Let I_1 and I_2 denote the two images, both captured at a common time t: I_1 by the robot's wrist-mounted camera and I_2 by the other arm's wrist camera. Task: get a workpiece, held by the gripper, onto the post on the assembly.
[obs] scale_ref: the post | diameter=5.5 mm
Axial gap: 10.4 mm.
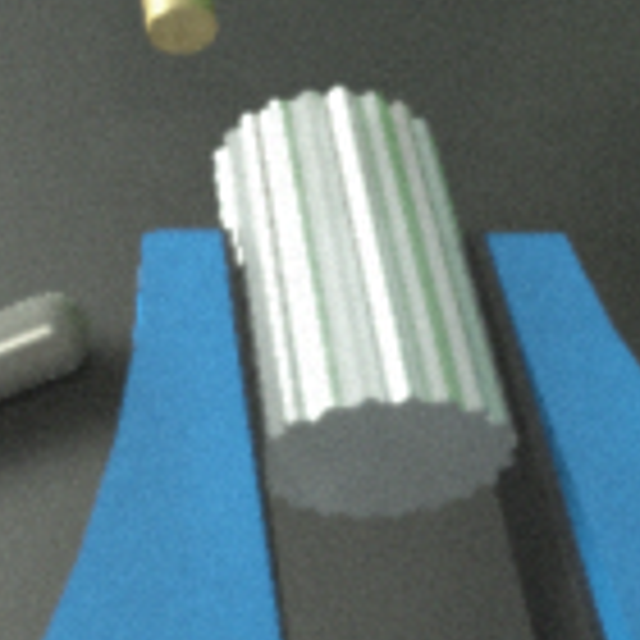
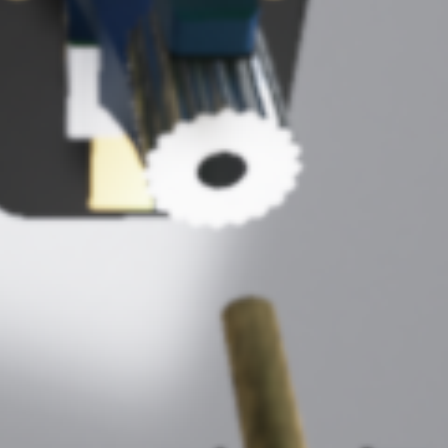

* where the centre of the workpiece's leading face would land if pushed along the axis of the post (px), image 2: (236, 246)
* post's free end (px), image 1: (181, 30)
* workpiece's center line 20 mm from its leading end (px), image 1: (378, 433)
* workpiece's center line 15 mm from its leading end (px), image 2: (200, 80)
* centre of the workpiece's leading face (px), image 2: (221, 170)
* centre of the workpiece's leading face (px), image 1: (323, 157)

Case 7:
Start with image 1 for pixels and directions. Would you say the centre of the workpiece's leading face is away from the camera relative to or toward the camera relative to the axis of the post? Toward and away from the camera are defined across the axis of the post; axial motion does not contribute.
away
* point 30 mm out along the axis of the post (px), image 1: (223, 403)

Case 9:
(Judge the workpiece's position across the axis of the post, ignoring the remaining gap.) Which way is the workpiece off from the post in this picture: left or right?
right

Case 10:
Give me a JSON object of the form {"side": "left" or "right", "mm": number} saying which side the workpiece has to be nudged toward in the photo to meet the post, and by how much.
{"side": "left", "mm": 9}
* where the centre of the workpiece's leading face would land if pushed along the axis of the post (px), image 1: (301, 49)
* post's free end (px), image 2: (247, 314)
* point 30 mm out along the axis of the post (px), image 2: (209, 121)
